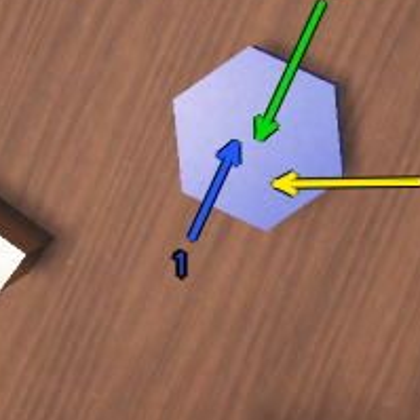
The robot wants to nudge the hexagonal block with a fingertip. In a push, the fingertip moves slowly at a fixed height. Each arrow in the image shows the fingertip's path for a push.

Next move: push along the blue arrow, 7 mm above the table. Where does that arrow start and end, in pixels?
From (192, 237) to (235, 144)

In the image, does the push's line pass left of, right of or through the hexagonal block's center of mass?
Left of it

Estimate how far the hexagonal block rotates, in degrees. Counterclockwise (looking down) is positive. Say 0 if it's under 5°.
-12
